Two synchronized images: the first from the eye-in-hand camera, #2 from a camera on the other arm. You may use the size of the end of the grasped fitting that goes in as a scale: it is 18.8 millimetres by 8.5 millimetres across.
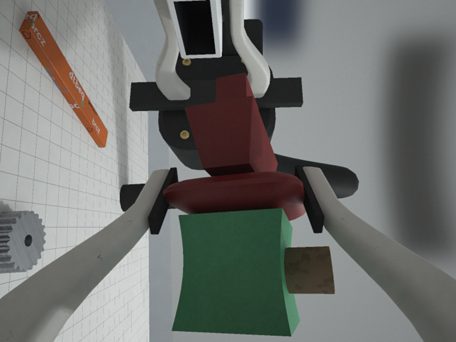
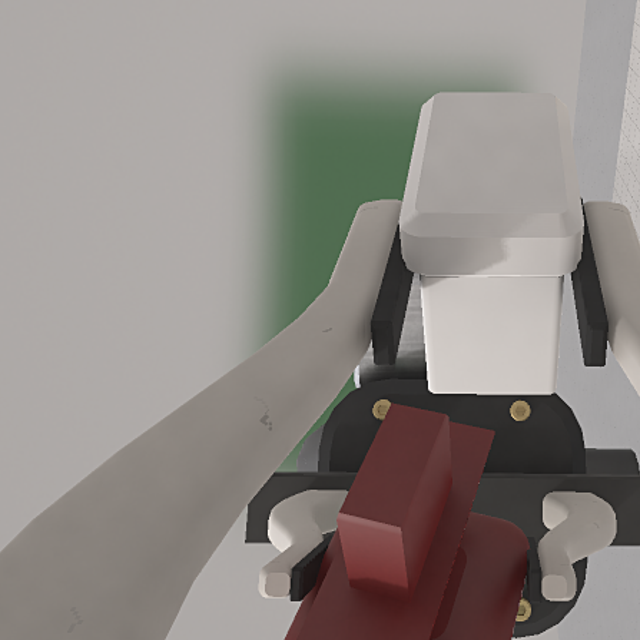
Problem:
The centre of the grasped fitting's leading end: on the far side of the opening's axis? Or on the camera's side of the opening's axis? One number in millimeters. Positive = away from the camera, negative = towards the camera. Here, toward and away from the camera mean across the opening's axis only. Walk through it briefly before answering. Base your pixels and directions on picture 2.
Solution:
Tip at [395, 460], opening at [493, 318]
Gap along the axis ≈ 19.2 mm
Pushed straight in, it lands at [382, 357]
Its miss has a component of 30.3 px towards the camera
Scale that way ≈ 5.98 px/mm
Offset = 30.3 / 5.98 = 5.1 mm
Final answer: -5.1

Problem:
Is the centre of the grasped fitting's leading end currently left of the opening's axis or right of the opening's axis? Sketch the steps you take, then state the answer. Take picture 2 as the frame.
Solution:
Tip at [395, 460], opening at [493, 318]
Gap along the axis ≈ 19.2 mm
Pushed straight in, it lands at [382, 357]
Its miss has a component of 113.2 px left
Scale that way ≈ 8.36 px/mm
Offset = 113.2 / 8.36 = 13.5 mm
Final answer: left

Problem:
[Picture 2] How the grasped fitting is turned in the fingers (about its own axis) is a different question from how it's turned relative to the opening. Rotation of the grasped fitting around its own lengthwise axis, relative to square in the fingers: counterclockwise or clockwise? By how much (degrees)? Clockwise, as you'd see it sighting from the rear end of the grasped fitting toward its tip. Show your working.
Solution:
Across its tip, its midline runs from [367, 453] to [425, 466]
Square in the fingers, that would run from [365, 459] to [426, 460]
So it's rolled about 14° counterclockwise
Final answer: counterclockwise, 14 degrees

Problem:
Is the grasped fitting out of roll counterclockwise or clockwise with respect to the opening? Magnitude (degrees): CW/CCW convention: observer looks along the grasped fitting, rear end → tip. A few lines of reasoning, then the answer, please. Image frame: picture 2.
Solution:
Across its tip, its midline runs from [367, 453] to [425, 466]
Matched to the opening, that would run from [365, 459] to [426, 460]
So it's rolled about 14° counterclockwise
Final answer: counterclockwise, 14 degrees

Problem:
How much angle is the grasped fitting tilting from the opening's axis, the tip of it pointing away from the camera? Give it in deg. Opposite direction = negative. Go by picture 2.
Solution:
1

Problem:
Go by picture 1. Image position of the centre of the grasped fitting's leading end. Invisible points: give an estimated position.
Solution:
[239, 93]

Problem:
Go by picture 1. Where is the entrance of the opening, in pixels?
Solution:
[196, 30]

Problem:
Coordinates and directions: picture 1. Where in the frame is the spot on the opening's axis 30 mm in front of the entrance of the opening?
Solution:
[192, 112]

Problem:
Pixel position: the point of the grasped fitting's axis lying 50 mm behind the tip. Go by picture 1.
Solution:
[242, 265]

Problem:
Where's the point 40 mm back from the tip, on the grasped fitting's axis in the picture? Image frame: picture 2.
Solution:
[414, 618]

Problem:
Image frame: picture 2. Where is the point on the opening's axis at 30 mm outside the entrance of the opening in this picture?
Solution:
[494, 467]

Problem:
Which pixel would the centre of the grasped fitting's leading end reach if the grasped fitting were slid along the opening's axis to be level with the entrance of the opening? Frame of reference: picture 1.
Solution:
[238, 45]
